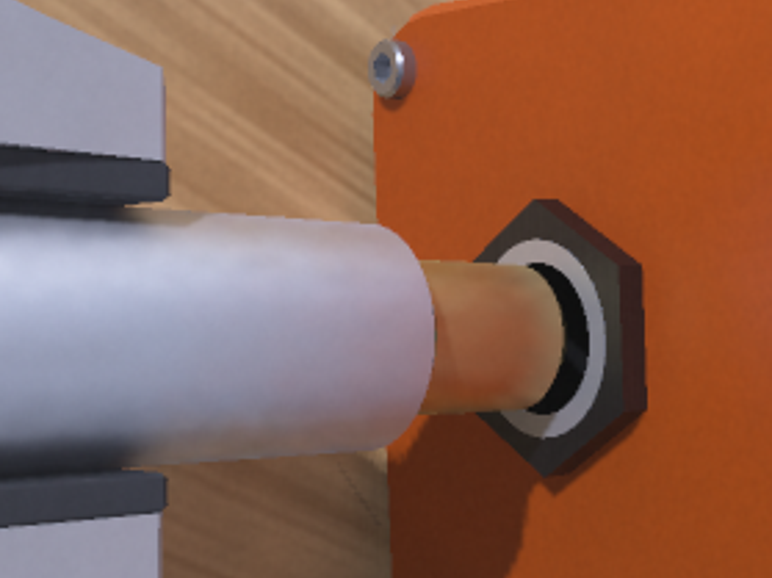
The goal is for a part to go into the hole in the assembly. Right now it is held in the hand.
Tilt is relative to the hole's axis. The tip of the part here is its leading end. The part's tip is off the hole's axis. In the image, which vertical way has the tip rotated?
Down
